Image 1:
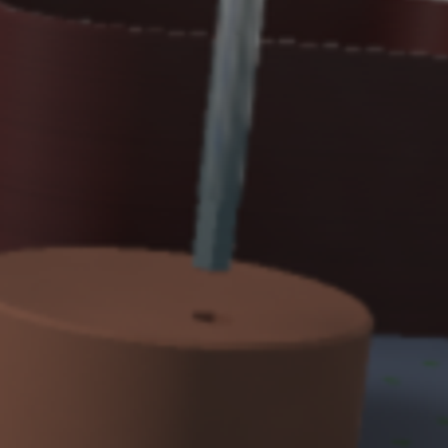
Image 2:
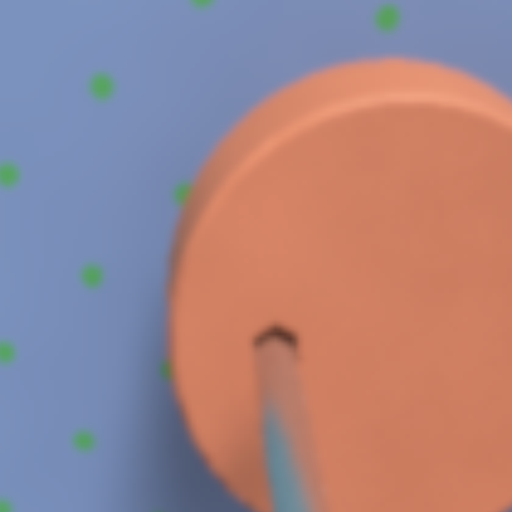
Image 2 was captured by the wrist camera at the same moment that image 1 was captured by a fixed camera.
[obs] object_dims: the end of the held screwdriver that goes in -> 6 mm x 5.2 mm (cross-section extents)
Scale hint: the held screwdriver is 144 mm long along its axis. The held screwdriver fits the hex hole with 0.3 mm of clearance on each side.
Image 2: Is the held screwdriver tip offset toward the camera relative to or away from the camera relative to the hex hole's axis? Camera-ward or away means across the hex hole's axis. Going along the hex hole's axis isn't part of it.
toward

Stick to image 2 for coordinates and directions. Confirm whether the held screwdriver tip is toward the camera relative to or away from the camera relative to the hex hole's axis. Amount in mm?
toward, 1.5 mm

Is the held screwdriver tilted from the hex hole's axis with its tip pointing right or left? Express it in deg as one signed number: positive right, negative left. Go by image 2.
0

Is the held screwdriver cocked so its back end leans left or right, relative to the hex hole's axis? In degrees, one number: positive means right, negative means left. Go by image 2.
0

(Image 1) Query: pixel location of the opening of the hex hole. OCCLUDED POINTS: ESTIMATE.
(212,318)

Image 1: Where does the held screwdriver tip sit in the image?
(211,269)

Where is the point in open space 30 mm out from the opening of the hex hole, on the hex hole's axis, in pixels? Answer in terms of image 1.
(236,107)

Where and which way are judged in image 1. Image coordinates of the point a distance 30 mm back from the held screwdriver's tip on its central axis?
(235,55)

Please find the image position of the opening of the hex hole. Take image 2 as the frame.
(276,349)

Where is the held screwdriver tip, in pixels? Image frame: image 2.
(273,358)

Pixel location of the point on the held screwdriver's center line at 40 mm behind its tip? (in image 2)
(296,485)

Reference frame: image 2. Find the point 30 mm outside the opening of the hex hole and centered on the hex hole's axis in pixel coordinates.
(292,436)

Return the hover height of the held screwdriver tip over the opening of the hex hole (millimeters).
7.3 mm

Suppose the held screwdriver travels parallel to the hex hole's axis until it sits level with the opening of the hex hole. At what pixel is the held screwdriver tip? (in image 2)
(270,339)

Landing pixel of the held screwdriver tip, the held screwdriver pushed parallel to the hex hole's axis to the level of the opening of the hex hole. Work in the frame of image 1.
(205,319)

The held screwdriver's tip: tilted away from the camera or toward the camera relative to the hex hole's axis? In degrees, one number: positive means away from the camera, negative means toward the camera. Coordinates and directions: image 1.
0

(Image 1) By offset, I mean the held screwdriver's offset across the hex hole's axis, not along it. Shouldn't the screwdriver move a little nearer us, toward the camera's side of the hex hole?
No

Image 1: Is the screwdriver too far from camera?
No
